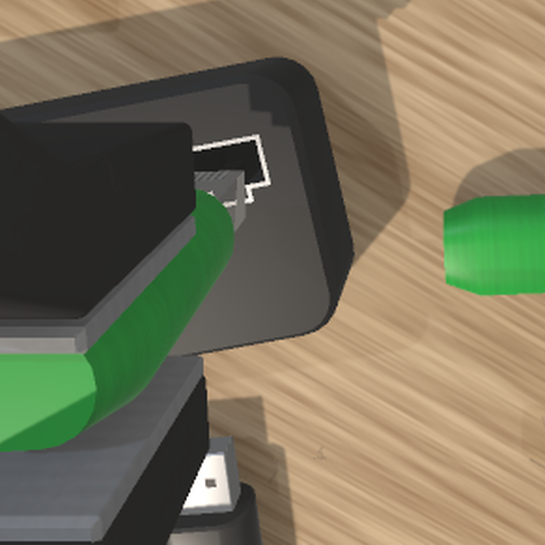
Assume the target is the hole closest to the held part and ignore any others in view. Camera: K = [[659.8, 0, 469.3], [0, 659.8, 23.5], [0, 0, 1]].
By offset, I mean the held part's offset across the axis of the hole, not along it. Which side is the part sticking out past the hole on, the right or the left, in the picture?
right
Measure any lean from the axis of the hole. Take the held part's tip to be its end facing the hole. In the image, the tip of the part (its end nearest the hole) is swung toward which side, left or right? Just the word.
left
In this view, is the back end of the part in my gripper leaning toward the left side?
No
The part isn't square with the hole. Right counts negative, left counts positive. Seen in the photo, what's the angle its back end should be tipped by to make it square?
5°
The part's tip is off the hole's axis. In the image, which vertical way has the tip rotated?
Down
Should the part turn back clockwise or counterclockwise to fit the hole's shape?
counterclockwise
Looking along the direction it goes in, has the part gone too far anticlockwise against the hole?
No
